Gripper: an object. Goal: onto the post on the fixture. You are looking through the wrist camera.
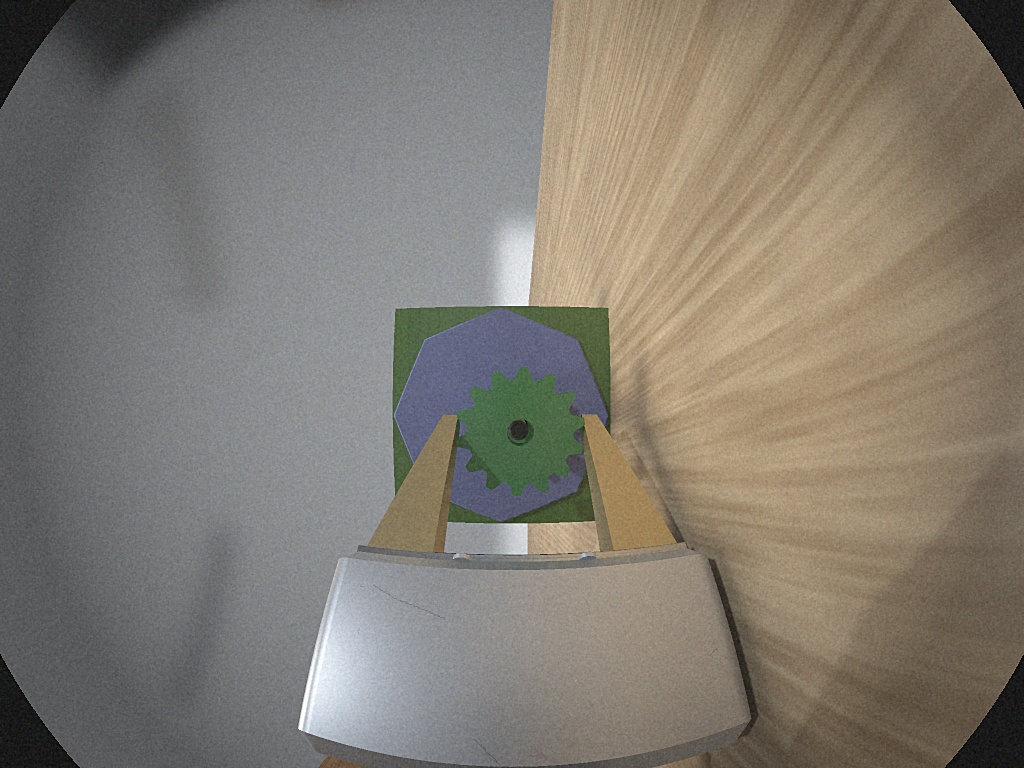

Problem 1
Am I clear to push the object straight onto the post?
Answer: Yes. It's lined up and straight, so slide it straight on.

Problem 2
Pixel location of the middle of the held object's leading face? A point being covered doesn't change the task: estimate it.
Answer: (520, 430)

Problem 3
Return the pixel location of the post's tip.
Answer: (518, 430)

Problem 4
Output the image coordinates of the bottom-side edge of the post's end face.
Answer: (518, 438)

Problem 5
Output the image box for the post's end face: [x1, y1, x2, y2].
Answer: [510, 422, 526, 438]

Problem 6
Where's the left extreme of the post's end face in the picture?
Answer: (510, 430)

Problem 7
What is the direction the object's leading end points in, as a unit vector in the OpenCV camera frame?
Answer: [0.00, 0.04, 1.00]

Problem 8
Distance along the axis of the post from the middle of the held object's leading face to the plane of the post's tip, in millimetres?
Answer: Can't tell exactly from nearly end-on: roughly 0 to 13 mm. A side view would help.

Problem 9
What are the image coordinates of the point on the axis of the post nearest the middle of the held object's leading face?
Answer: (518, 431)

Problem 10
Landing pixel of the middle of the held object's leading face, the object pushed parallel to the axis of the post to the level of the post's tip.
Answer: (519, 429)
